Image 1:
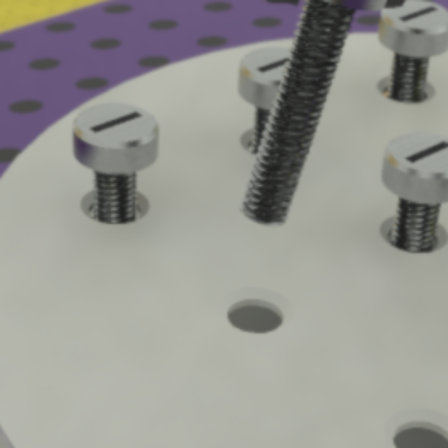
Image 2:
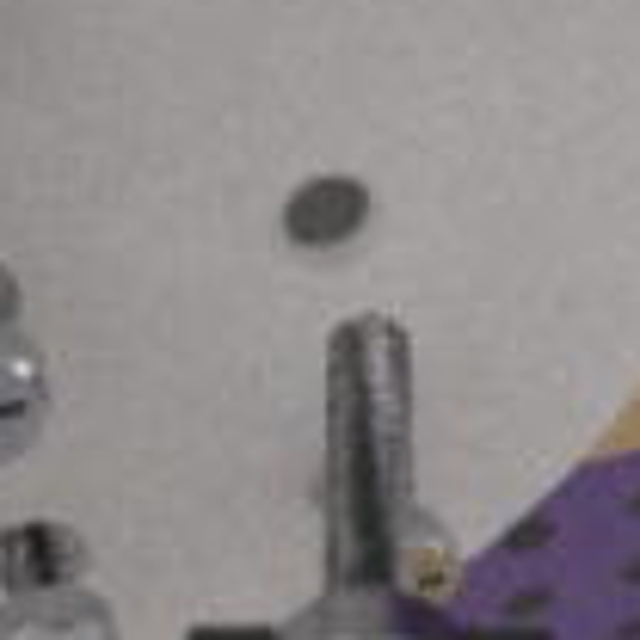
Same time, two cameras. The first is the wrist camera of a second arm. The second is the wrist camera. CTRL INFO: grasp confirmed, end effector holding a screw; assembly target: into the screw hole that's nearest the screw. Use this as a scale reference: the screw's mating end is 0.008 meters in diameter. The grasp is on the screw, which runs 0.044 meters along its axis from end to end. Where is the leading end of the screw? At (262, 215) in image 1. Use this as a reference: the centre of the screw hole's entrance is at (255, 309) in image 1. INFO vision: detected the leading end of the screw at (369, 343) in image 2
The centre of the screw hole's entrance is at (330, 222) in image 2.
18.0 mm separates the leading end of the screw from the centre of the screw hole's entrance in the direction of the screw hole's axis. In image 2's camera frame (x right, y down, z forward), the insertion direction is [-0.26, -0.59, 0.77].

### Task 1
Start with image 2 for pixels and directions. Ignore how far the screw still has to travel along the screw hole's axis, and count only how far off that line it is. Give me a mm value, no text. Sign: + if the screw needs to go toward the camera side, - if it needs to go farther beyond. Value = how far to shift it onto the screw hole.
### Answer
1.1
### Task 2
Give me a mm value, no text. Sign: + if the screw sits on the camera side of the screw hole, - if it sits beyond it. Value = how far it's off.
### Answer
-1.1
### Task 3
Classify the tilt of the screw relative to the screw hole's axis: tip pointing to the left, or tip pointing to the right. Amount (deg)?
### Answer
14° right
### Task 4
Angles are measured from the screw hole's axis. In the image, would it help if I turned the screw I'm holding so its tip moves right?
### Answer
No
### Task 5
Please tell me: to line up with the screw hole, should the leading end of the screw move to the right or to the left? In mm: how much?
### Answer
1.0 mm right
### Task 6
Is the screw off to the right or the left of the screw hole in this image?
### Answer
The left
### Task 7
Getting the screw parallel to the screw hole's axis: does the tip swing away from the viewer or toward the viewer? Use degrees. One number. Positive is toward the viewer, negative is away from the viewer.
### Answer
5
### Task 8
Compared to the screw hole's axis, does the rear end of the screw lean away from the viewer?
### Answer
no
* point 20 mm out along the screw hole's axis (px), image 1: (265, 209)
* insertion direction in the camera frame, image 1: [-0.08, 0.77, 0.63]
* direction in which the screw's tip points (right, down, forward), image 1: [-0.28, 0.83, 0.49]
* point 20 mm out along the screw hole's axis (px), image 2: (381, 345)
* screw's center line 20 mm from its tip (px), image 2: (369, 492)
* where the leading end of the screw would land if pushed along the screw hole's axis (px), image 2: (324, 233)
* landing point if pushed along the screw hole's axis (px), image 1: (254, 304)
